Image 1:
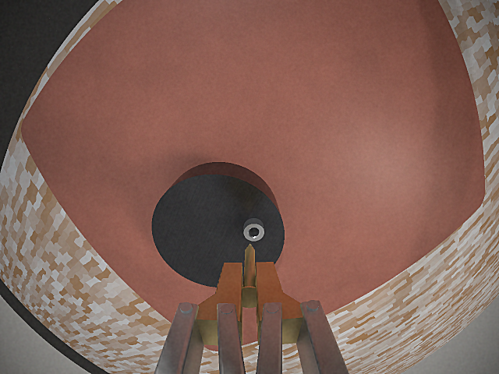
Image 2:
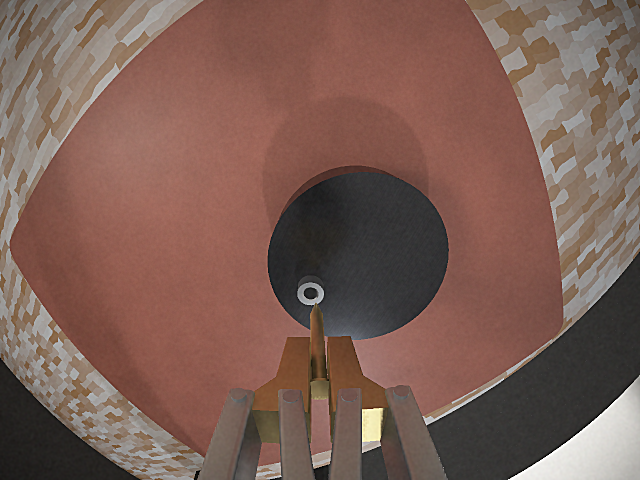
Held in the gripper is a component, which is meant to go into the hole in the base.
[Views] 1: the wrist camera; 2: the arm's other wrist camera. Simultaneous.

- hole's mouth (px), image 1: (253, 232)
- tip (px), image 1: (250, 244)
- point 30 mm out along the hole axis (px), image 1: (255, 260)
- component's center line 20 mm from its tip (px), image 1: (249, 261)
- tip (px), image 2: (315, 303)
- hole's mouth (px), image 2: (310, 294)
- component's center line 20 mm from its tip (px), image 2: (317, 332)
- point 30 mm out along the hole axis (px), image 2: (309, 330)
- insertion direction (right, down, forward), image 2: [-0.01, -0.35, 0.94]
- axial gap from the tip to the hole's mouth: 11 mm
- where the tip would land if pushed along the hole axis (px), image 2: (315, 291)
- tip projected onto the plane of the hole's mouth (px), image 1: (249, 234)

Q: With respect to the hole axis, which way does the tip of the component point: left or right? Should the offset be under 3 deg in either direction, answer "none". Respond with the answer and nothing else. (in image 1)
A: none

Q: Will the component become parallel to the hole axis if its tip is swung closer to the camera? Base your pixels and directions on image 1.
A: yes

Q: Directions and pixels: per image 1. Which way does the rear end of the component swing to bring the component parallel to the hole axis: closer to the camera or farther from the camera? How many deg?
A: 6 deg farther

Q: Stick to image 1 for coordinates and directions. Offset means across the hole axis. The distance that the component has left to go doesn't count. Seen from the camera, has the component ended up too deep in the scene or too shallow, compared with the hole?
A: Too deep

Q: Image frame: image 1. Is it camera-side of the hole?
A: No.

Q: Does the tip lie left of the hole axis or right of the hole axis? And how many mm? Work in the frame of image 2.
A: 3 mm right

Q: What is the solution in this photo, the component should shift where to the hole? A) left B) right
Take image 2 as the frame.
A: A
